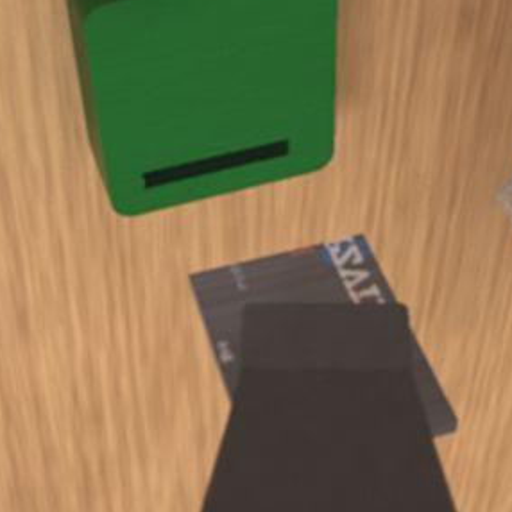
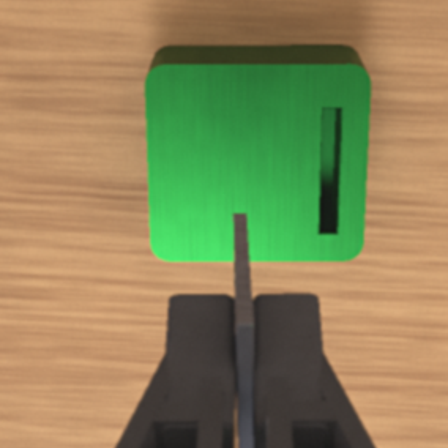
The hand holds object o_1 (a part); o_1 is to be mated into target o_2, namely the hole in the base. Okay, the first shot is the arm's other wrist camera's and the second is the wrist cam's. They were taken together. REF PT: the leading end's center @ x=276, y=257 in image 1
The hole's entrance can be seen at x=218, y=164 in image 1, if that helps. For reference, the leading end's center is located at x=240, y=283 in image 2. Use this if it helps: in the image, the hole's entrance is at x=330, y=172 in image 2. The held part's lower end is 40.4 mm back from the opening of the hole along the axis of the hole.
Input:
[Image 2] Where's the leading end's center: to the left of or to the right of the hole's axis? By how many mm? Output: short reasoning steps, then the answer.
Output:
Leading end at x=240, y=283, hole at x=330, y=172
Gap along the axis ≈ 40.4 mm
Pushed straight in, it lands at x=240, y=189
Its miss has a component of 91.3 px to the left
Scale that way ≈ 5.22 px/mm
Offset = 91.3 / 5.22 = 17.5 mm
=> left, 17.5 mm
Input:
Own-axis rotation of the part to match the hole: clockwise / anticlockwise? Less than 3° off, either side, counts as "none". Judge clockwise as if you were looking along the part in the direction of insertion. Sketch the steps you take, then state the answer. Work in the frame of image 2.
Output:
Across its leading end, its midline runs from x=233, y=283 to x=247, y=283
Matched to the hole, that would run from x=233, y=283 to x=247, y=283
So it's rolled about 0°
=> none
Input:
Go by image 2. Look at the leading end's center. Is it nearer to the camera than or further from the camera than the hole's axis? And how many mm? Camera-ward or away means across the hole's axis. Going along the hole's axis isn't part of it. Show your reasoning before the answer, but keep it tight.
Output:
Image 2: leading end at x=240, y=283, hole at x=330, y=172
Image 1: leading end at x=276, y=257, hole at x=218, y=164
Let g be the gap along the axis, d the offset away from image 2's camera, and s the offset to the right in image 2
s ≈ -17.5 mm
In image 2 it looks 13.2 mm out along the axis: 0.35 g + 0.93 d + 0.12 s = 13.2
In image 1 it looks 14.5 mm out along the axis: 0.68 g - 0.12 d + 0.73 s = 14.5
Solving: g = 40.3 mm, d = 1.3 mm
=> further, 1.3 mm
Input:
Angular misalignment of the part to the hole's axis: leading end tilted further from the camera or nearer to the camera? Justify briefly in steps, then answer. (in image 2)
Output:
Leading end at x=240, y=283
30 mm back along its center line: x=245, y=398
If it were straight, that would be at x=240, y=389
The difference has a component of 9.0 px further from the camera
At about 6.83 px/mm, that's 9.0 / 6.83 = 1.3 mm
Its back end leans asin(1.3 / 30) = 2° that way, so its leading end points nearer to the camera
=> nearer
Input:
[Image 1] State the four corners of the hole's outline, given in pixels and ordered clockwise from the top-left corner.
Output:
x=143, y=173, x=289, y=139, x=289, y=155, x=145, y=190
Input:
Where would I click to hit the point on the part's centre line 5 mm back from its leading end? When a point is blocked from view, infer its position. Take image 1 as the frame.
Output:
x=288, y=284
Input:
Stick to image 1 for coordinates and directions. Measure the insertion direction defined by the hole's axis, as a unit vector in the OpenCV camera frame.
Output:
[-0.35, -0.62, 0.70]
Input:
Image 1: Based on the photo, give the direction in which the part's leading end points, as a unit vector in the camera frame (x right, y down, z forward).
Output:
[-0.31, -0.64, 0.70]
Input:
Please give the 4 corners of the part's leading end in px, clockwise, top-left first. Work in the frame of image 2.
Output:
x=232, y=212, x=246, y=212, x=247, y=349, x=234, y=349
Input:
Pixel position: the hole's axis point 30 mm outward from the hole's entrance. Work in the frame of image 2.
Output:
x=346, y=235
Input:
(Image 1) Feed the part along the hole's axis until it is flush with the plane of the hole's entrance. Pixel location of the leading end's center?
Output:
x=191, y=86
